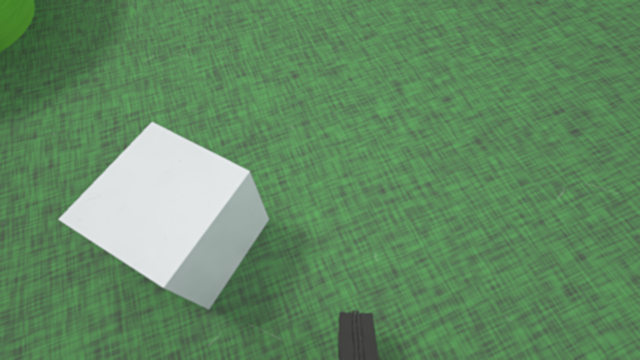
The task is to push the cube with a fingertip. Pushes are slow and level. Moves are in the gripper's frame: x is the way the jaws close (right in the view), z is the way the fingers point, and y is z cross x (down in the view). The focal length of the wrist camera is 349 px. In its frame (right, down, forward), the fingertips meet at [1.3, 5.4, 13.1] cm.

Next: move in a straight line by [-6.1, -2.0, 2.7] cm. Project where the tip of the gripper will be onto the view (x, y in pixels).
[209, 235]

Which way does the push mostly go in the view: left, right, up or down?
left

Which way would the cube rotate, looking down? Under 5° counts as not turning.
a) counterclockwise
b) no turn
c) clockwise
b
